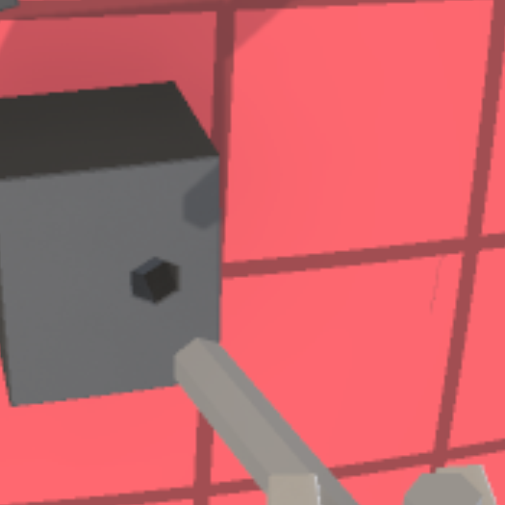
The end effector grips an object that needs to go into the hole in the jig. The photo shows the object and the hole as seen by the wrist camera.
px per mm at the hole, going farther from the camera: 5.4
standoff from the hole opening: 24 mm
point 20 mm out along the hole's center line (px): (184, 349)
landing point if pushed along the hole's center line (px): (158, 274)
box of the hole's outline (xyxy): [132, 259, 178, 302]
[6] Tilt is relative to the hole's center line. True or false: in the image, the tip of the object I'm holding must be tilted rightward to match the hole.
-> True
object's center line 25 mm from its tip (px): (279, 461)
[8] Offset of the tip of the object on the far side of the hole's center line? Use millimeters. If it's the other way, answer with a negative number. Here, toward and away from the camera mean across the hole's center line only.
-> -1
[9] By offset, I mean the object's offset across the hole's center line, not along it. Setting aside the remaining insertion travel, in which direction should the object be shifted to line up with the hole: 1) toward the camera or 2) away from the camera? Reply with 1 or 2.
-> 2
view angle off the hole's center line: 32°
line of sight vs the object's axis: 43°
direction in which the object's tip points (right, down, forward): [-0.39, -0.28, 0.87]
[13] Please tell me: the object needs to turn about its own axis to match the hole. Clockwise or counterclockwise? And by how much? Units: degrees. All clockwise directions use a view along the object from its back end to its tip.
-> 0°
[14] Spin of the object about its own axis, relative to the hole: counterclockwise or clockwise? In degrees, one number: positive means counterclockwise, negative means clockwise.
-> 0
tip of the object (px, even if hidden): (195, 358)
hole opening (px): (155, 281)
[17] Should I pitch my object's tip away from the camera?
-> Yes.
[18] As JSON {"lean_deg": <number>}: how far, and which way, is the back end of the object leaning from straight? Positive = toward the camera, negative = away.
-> {"lean_deg": -5}
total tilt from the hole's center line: 12°
